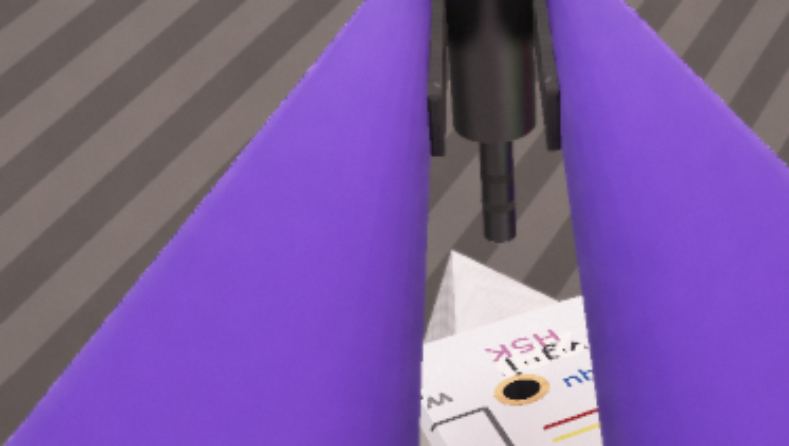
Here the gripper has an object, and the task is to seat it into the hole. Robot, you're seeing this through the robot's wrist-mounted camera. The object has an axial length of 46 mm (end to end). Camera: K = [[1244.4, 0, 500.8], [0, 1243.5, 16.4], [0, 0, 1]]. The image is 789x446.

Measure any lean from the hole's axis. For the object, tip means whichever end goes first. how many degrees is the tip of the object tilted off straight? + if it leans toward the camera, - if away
-11°
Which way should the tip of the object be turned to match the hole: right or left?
Right
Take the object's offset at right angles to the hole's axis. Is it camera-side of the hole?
Yes.
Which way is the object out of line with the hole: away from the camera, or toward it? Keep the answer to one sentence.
It is out of line toward the camera.
